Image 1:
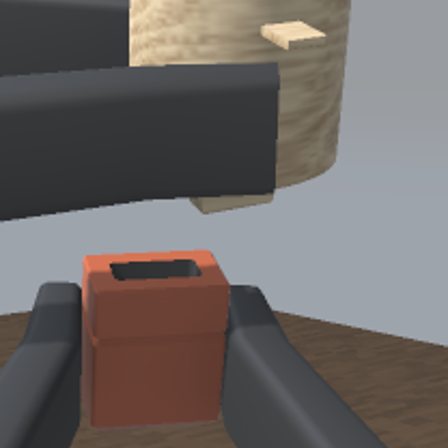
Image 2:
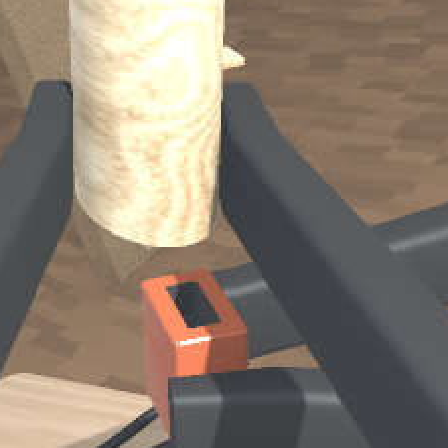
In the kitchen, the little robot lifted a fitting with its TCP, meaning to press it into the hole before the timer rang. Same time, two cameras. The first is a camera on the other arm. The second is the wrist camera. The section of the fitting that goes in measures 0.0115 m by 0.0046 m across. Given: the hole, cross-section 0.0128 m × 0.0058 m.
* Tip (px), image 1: [231, 202]
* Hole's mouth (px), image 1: [155, 269]
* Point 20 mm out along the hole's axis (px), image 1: [162, 138]
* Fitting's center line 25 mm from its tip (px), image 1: [240, 35]
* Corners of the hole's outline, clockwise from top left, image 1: [108, 262], [193, 258], [203, 276], [115, 280]
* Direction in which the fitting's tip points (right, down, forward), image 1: [0.01, 0.88, 0.48]
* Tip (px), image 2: [144, 231]
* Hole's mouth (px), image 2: [192, 303]
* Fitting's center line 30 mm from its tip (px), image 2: [144, 70]
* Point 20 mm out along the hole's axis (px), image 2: [190, 197]
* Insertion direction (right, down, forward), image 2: [0.05, 0.92, 0.39]
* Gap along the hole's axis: 8.1 mm
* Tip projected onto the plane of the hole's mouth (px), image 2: [146, 272]
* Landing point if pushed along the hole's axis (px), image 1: [227, 252]

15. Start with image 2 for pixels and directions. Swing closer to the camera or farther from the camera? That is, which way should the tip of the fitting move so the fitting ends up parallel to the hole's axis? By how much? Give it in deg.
Closer, 2°

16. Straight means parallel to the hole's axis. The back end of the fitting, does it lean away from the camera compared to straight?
No

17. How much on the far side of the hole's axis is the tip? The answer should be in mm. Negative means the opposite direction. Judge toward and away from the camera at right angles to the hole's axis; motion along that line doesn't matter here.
10.0

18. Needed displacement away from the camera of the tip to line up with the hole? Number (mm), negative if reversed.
-10.0

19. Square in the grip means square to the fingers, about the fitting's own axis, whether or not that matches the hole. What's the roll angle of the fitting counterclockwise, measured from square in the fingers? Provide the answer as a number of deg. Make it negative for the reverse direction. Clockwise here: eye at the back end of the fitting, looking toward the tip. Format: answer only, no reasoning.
26

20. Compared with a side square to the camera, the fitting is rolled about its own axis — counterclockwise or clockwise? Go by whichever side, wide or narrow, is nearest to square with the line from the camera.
Counterclockwise

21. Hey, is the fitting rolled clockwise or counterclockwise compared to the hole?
Counterclockwise

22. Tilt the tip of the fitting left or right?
Right

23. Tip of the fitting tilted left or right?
Left

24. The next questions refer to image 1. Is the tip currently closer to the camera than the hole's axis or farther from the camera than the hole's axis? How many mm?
Farther, 7.3 mm

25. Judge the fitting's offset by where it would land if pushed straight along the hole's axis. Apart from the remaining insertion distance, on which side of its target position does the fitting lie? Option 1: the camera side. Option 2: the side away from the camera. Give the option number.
2
